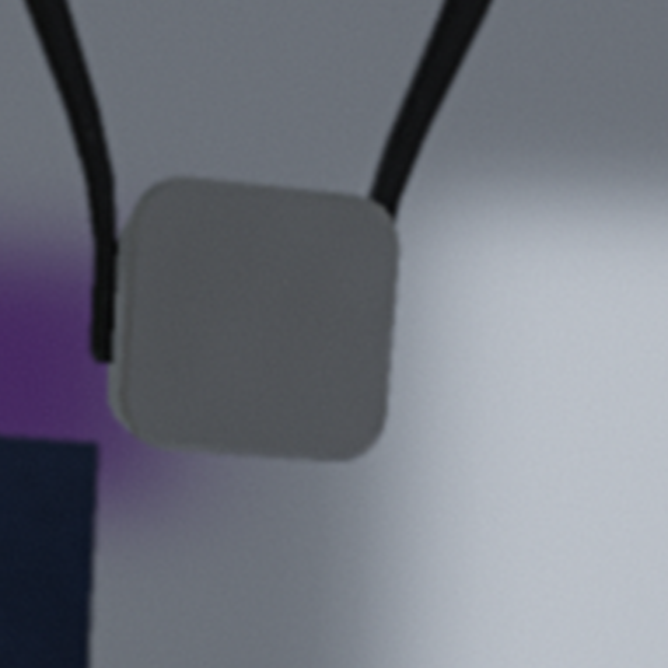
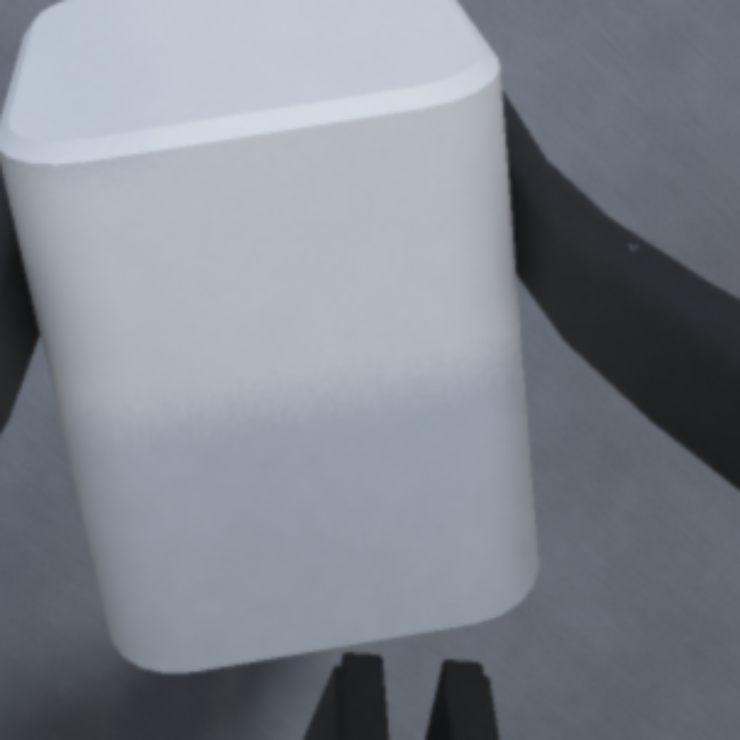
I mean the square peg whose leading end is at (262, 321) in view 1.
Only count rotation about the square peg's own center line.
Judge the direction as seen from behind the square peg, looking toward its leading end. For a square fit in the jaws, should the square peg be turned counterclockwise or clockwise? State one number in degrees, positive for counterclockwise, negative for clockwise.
-1.0
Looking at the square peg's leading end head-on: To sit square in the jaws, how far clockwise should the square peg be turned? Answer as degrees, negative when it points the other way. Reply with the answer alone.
-1.0
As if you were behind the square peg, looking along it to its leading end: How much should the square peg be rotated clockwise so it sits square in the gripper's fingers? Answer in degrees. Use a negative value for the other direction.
1.0
